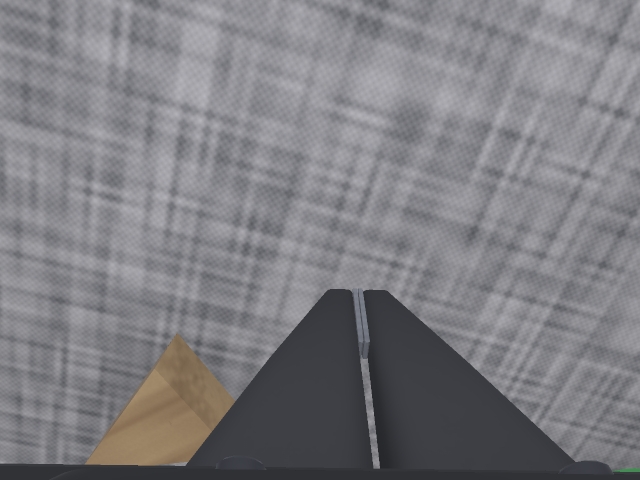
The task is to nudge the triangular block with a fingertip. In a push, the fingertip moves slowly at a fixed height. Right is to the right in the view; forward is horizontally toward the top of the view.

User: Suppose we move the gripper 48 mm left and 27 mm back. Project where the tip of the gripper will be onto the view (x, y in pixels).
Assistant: (174, 385)

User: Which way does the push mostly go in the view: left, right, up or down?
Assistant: left

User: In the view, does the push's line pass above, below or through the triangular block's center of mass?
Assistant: Above it

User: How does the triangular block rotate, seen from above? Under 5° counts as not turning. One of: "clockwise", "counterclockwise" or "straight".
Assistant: counterclockwise

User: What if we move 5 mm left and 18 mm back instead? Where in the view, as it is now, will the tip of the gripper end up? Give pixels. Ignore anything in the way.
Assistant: (335, 358)
